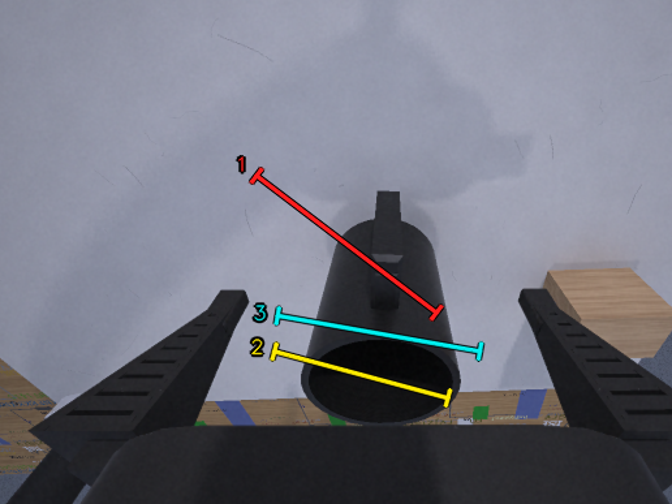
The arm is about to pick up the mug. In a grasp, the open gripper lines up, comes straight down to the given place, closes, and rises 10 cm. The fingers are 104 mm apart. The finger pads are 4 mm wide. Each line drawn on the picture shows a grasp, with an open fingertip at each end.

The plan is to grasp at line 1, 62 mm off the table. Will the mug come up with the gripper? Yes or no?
No
